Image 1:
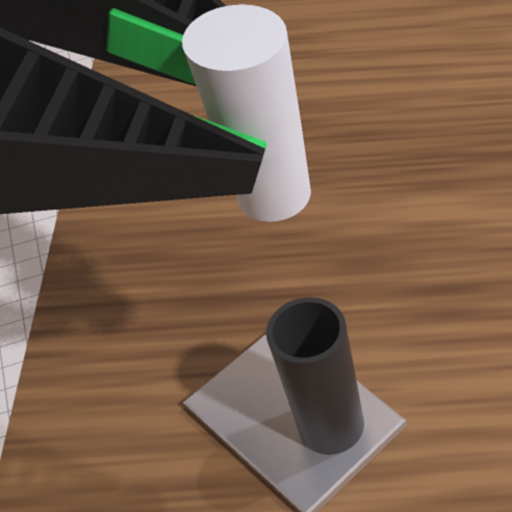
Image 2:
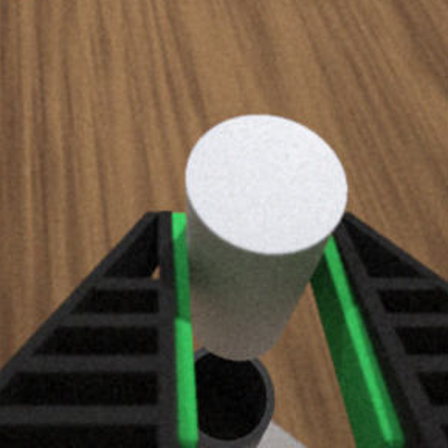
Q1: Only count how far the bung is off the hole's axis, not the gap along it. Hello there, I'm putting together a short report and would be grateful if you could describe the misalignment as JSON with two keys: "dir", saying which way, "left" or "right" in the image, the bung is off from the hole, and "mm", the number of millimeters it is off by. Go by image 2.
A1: {"dir": "left", "mm": 1.6}
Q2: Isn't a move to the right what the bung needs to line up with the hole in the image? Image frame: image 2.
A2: Yes
